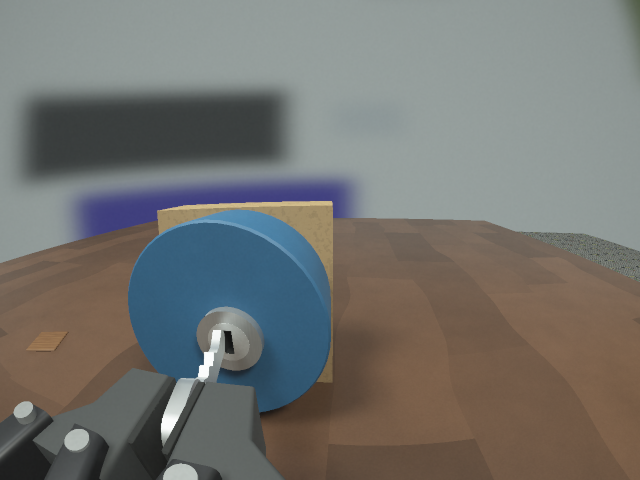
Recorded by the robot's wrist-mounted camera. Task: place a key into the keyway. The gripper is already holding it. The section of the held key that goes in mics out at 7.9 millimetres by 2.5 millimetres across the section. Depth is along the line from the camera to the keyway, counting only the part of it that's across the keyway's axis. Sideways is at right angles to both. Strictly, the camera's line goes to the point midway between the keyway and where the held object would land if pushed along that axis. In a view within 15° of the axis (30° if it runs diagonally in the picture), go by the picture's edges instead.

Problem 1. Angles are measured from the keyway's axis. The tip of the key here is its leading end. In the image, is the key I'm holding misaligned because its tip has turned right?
No
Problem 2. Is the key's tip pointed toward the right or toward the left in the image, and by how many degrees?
Toward the left, 9°
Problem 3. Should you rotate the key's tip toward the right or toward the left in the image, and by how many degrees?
Toward the right, 9°
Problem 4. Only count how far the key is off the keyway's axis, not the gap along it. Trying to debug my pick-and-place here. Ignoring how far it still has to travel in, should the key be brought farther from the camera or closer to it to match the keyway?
Farther
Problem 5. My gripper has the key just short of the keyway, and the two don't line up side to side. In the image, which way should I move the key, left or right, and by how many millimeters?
Right, 3 mm
